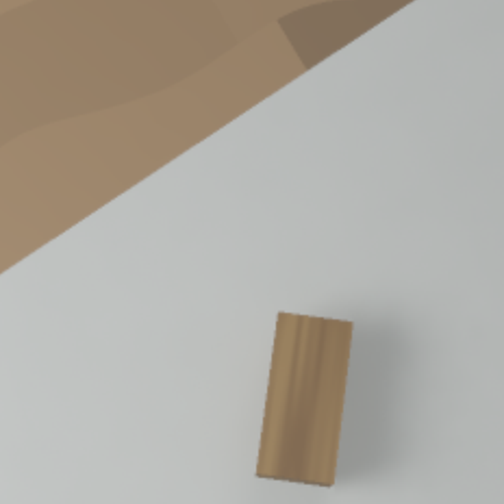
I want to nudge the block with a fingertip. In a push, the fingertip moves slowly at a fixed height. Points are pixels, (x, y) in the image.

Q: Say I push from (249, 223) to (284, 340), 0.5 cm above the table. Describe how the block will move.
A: It slides along with almost no turn.
